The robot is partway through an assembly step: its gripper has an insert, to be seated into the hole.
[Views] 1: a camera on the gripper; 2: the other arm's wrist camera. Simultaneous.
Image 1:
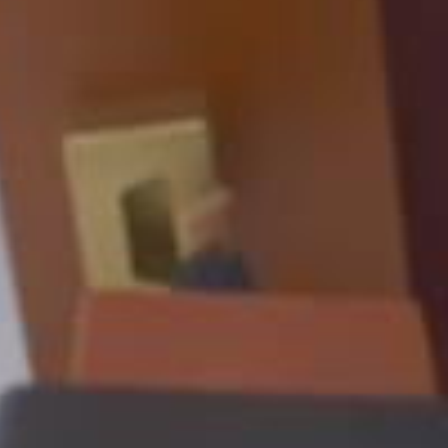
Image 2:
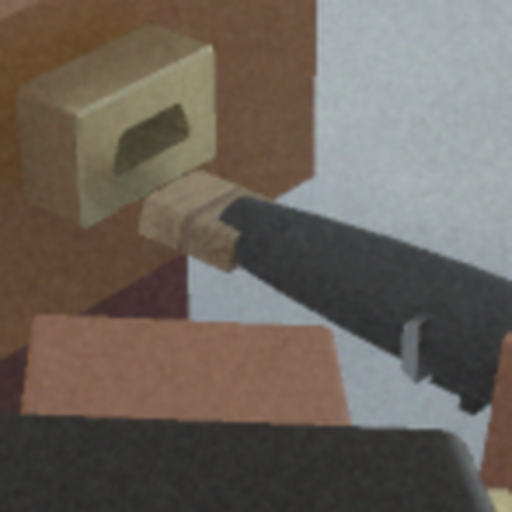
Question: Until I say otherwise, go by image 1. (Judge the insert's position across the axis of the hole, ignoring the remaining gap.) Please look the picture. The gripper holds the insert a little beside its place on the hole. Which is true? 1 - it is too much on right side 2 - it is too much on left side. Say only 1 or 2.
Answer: 1
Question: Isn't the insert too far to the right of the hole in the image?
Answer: Yes
